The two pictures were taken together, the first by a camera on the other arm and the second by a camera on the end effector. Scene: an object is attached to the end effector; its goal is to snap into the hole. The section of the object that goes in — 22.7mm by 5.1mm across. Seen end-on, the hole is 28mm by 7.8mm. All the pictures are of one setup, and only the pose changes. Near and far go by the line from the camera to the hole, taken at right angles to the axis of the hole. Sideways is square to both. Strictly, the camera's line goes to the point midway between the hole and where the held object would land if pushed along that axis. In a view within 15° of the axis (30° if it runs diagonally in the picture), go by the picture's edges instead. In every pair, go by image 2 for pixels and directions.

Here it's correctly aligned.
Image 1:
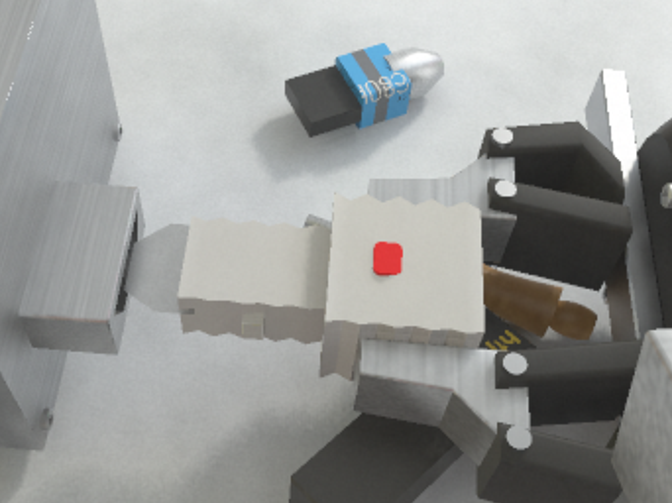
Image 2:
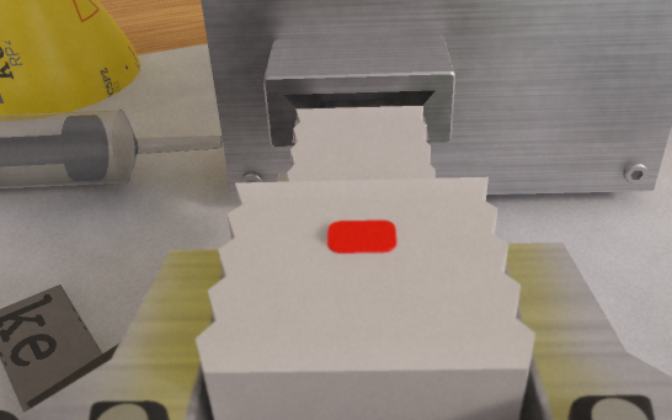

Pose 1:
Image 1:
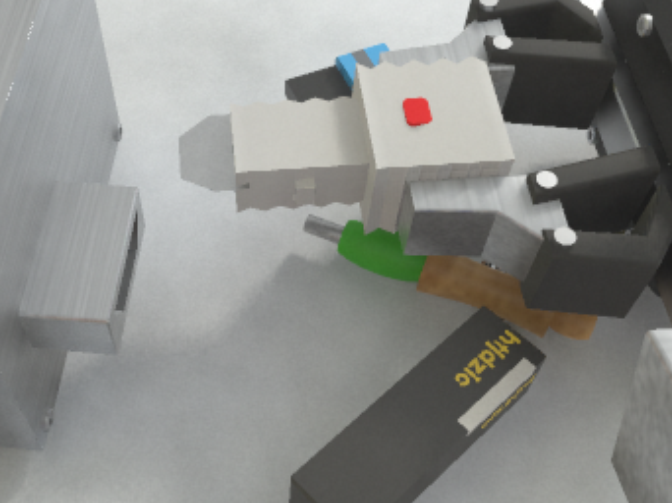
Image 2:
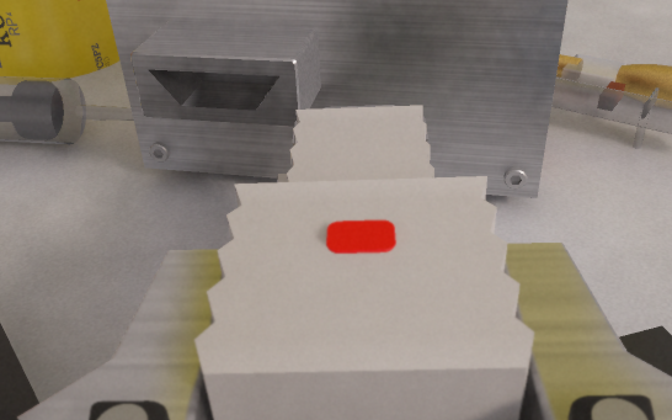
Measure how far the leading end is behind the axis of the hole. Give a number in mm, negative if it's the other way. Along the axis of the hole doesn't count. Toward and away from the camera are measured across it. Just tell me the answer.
-17
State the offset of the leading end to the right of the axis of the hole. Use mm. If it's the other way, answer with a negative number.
26
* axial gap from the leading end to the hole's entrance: 7 mm

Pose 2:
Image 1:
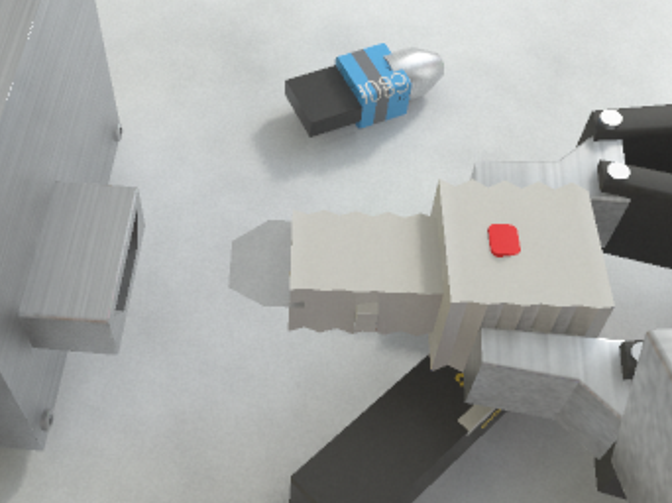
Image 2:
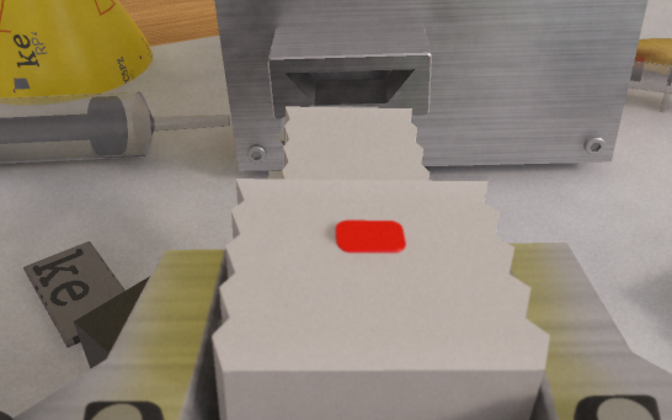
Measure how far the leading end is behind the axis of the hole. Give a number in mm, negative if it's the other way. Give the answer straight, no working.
-5
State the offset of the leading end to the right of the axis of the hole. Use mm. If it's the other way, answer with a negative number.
-1
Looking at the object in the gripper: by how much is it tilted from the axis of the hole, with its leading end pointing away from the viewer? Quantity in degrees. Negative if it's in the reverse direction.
0.1
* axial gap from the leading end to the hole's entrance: 22 mm
